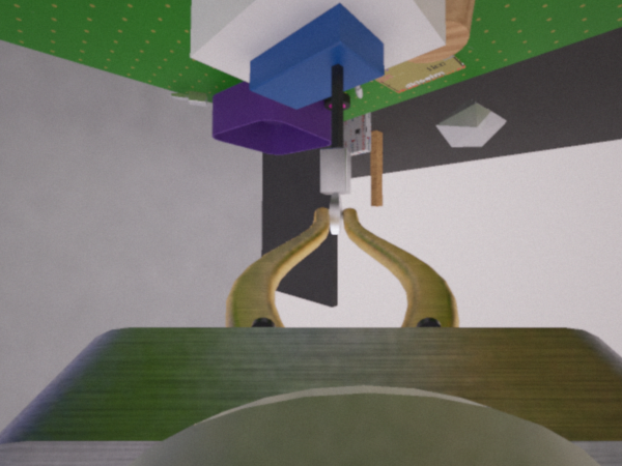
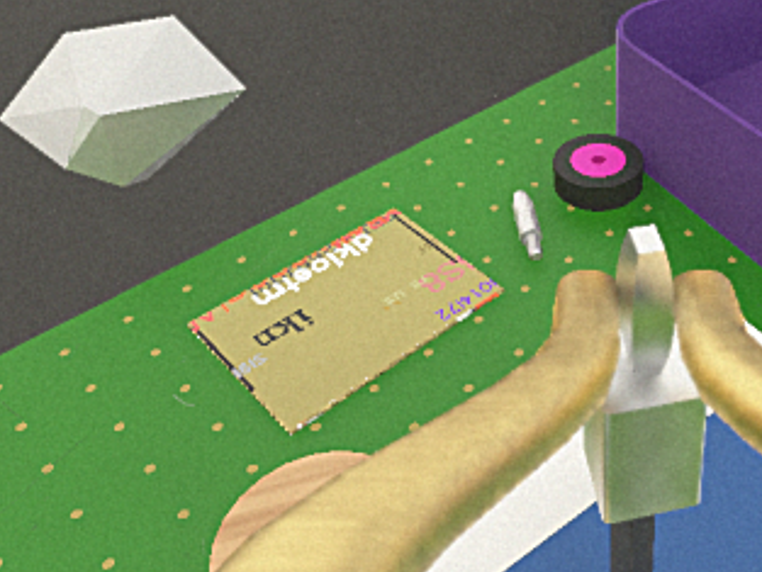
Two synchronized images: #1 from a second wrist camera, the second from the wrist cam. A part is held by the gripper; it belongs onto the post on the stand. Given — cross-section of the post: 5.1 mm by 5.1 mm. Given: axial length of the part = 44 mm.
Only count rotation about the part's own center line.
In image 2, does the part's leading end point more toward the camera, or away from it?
away

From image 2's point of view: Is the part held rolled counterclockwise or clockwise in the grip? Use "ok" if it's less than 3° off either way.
counterclockwise

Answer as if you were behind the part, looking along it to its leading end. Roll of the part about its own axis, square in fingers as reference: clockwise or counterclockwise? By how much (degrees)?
counterclockwise, 13°
